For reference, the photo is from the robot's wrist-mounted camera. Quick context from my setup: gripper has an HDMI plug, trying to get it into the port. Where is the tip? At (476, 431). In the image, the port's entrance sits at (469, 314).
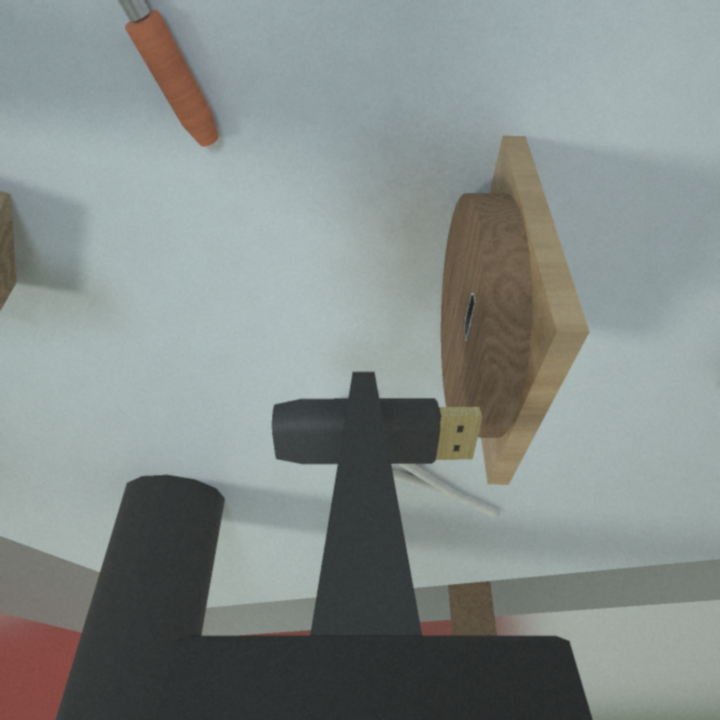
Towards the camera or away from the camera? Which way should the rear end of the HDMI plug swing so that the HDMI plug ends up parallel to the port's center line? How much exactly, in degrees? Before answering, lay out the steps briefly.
If it were straight, the HDMI plug would be seen about 78° from end-on
It's seen about 77° from end-on
Its rear end leans 78 - 77 = 1° towards the camera, so its tip points away from the camera
=> Away, 1 deg
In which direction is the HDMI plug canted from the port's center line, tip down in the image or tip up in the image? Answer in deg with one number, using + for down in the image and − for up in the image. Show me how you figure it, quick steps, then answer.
Tip at (476, 431)
30 mm back along its center line: (340, 431)
If it were straight, that would be at (340, 429)
The difference has a component of 1.7 px down in the image
At about 4.52 px/mm, that's 1.7 / 4.52 = 0.4 mm
Its rear end leans asin(0.4 / 30) = 1° that way, so its tip points up in the image
=> -1
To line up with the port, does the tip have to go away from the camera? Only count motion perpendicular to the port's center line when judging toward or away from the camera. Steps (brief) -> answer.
Tip at (476, 431), port at (469, 314)
Gap along the axis ≈ 3.3 mm
Pushed straight in, it lands at (490, 431)
Its miss has a component of 22.3 px towards the camera
Scale that way ≈ 0.88 px/mm
Offset = 22.3 / 0.88 = 25.3 mm
=> Yes
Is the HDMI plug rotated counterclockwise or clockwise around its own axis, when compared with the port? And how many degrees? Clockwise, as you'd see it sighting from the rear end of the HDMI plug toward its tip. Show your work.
Across its tip, its midline runs from (474, 423) to (477, 438)
Matched to the port, that would run from (474, 422) to (477, 440)
So it's rolled about 13° counterclockwise
=> Counterclockwise, 13 deg
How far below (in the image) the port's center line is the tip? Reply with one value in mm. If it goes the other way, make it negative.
28.3
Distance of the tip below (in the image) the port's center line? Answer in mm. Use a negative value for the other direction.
28.3
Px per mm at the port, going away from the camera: 0.8
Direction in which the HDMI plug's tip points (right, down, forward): [1.00, 0.00, 0.02]
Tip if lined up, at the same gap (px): (457, 314)
